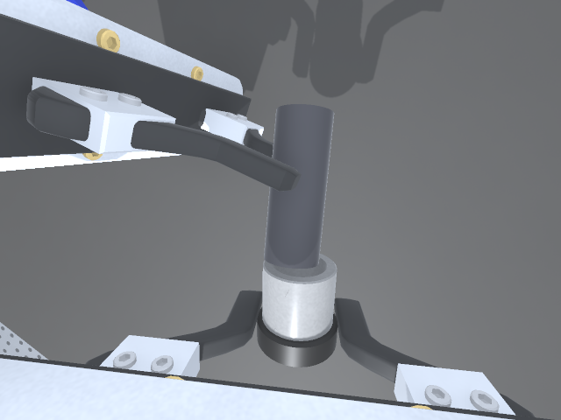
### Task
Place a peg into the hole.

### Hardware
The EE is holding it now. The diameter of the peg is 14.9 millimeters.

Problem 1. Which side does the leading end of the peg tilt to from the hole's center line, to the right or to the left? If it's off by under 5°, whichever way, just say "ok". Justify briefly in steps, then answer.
Leading end at (291, 259)
30 mm back along its center line: (301, 147)
If it were straight, that would be at (295, 146)
The difference has a component of 6.2 px to the right
At about 3.99 px/mm, that's 6.2 / 3.99 = 1.6 mm
Its rear end leans asin(1.6 / 30) = 3° that way, so its leading end points to the left
Final answer: ok

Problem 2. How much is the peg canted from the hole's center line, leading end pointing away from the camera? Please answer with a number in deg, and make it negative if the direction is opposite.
-9

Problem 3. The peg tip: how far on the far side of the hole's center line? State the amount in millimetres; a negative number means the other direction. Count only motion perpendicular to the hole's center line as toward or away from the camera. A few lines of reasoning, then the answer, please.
Leading end at (291, 259), hole at (299, 263)
Gap along the axis ≈ 2.0 mm
Pushed straight in, it lands at (290, 266)
Its miss has a component of 3.2 px nearer to the camera
Scale that way ≈ 1.65 px/mm
Offset = 3.2 / 1.65 = 1.9 mm
Final answer: -1.9
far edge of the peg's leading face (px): (291, 252)
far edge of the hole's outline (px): (299, 252)
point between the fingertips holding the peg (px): (306, 176)
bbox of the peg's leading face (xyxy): [263, 252, 318, 268]
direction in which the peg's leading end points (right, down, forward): [-0.09, 0.99, 0.09]
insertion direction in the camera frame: [-0.02, 0.97, 0.24]
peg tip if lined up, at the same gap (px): (299, 257)
